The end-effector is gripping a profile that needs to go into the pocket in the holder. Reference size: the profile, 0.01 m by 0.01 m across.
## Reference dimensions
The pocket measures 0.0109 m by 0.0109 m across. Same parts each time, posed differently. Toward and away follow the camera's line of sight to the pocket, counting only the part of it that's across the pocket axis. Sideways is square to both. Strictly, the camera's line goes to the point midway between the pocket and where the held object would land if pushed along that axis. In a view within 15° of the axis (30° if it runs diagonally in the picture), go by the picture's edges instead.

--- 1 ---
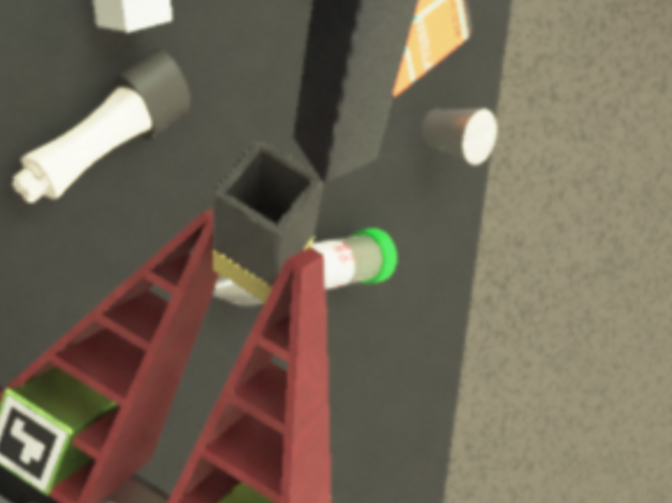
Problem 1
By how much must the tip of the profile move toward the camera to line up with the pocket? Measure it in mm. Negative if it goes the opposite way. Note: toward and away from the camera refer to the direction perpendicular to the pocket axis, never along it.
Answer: -4.2
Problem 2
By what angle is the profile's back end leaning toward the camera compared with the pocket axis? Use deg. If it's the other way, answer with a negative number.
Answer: 0.3
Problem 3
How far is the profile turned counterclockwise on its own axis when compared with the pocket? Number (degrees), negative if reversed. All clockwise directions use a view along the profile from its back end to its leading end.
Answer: -25.8
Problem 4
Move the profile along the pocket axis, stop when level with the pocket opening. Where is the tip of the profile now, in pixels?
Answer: [322, 213]
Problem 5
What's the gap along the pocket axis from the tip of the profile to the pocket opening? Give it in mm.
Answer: 22.0 mm

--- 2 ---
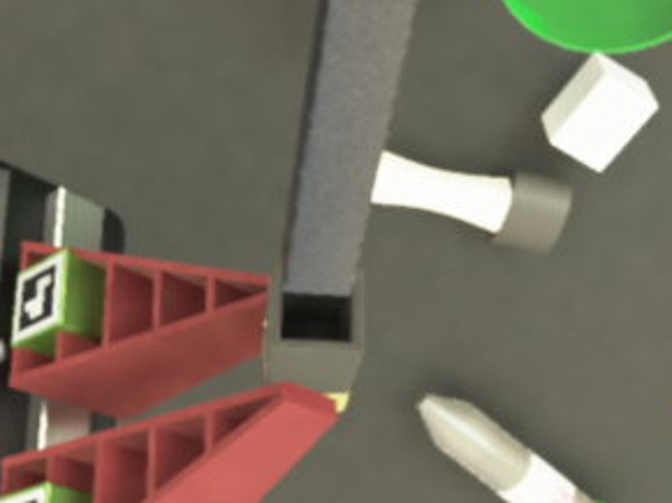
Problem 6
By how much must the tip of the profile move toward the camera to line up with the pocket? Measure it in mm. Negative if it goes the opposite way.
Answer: 1.6
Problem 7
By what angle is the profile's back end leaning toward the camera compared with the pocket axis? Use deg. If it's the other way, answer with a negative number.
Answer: -17.0
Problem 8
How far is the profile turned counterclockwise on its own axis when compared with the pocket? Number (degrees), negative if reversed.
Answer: 0.6
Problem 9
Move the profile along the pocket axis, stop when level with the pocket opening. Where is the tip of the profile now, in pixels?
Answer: [310, 295]
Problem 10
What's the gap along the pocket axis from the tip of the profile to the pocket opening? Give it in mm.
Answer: 10.4 mm

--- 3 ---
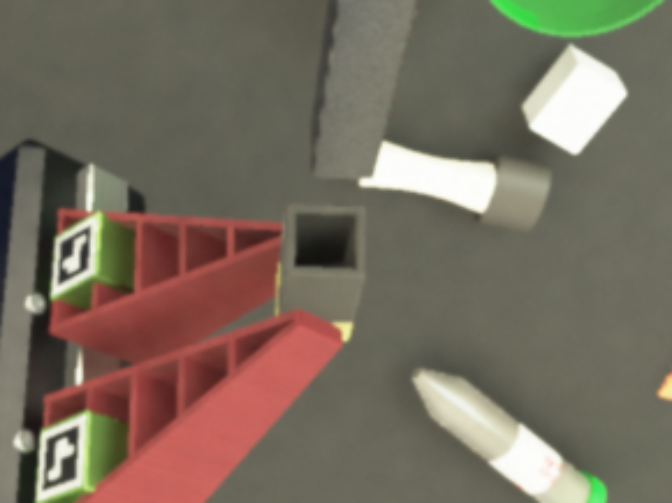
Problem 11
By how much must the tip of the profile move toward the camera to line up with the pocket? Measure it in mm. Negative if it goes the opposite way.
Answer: 0.0
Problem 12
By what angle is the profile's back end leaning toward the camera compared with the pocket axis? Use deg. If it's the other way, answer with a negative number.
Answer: 0.0
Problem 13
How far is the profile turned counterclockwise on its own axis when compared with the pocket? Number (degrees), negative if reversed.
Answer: 0.0
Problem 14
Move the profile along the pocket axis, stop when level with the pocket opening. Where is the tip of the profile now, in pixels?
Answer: [325, 239]
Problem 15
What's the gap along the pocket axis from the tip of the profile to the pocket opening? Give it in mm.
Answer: 29.8 mm

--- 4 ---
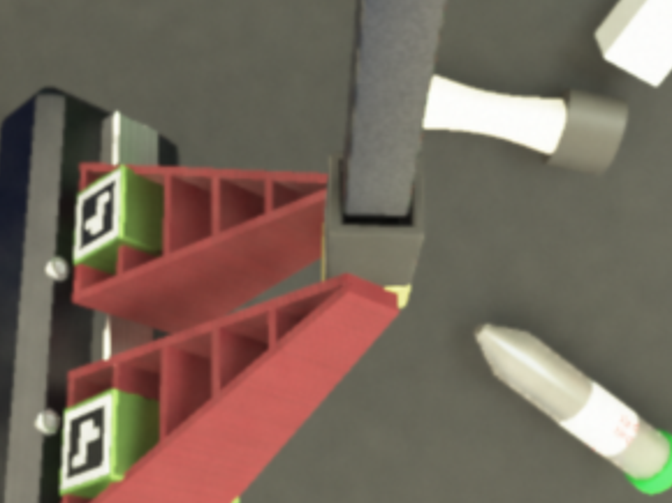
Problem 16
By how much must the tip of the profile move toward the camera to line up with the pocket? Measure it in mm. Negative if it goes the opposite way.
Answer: 0.0
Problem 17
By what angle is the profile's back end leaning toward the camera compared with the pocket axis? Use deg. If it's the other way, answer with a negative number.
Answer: -7.3
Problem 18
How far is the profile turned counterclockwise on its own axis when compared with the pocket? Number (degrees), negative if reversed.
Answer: 0.0
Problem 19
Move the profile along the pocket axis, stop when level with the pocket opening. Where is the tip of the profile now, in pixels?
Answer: [374, 191]
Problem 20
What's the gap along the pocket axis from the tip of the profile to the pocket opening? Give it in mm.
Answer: 1.5 mm

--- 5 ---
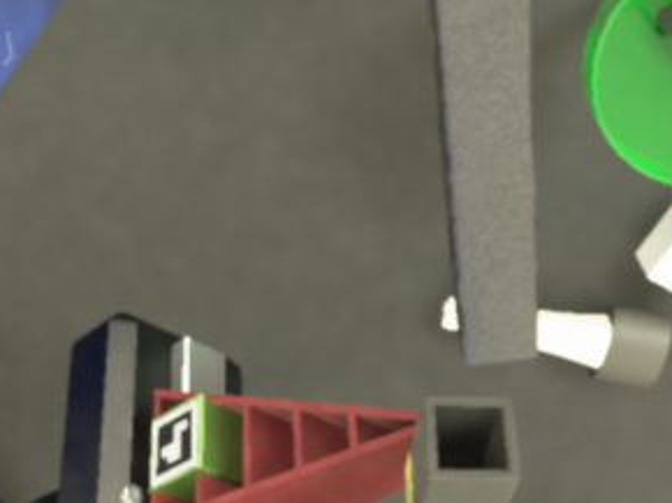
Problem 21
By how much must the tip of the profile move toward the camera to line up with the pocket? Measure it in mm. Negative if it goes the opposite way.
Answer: 1.3
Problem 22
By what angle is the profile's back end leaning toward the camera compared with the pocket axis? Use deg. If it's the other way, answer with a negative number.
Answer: -13.8
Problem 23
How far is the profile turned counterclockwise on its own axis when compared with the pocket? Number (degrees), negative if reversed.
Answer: 3.2
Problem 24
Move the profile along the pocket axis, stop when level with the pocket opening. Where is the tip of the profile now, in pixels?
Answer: [466, 426]
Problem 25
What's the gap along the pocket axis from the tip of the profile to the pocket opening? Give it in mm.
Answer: 29.9 mm

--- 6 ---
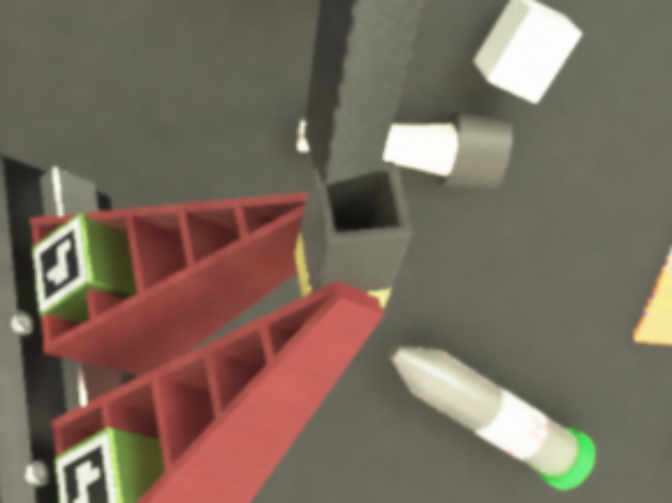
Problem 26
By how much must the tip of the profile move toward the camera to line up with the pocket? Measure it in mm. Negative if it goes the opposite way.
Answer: 0.3
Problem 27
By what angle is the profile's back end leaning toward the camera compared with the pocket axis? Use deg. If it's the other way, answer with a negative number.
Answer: 1.6
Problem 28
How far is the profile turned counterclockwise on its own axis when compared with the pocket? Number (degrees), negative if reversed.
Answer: 10.6
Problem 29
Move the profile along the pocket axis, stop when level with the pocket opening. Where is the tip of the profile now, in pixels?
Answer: [332, 190]
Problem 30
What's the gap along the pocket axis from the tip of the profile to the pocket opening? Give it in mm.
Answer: 11.8 mm

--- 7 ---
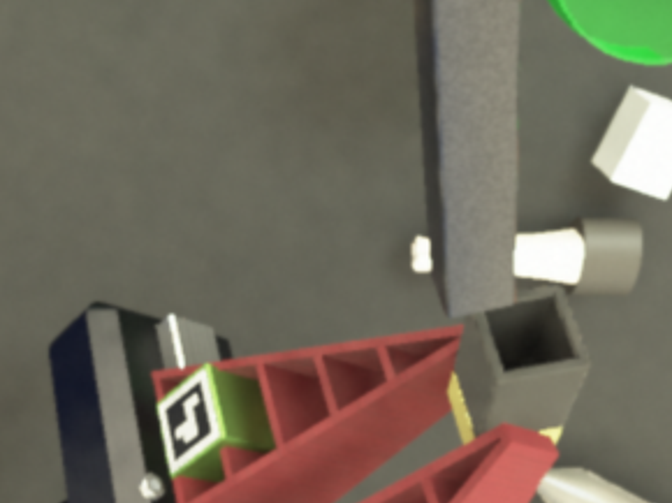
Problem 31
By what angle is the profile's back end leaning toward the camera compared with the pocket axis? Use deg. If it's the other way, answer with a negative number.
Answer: -8.1
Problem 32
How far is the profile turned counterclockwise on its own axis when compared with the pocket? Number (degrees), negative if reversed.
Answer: -0.5
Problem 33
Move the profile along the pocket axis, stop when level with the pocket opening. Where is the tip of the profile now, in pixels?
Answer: [464, 316]
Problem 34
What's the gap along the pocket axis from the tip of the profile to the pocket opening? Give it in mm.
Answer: 8.6 mm

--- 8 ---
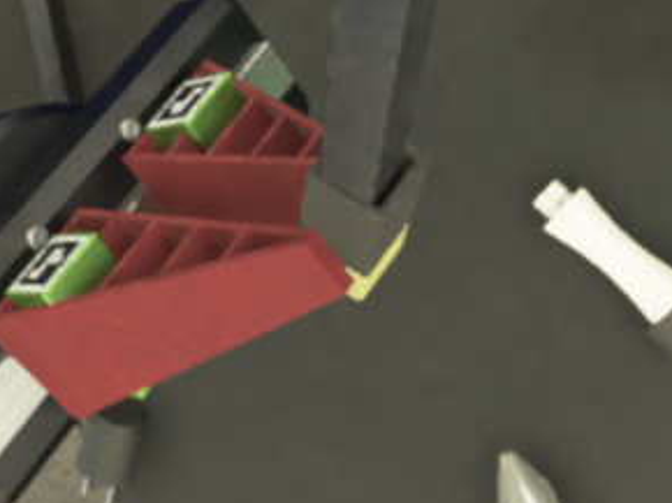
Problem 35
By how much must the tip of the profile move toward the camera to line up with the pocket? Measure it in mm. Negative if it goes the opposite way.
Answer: -2.4
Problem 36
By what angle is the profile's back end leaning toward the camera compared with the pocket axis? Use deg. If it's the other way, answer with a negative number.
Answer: -1.4
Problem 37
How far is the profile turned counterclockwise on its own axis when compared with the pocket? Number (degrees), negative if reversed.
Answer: 2.0
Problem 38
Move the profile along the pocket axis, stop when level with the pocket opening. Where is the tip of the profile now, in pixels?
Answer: [358, 175]
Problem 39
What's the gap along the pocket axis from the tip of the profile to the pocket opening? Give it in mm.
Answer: 2.9 mm
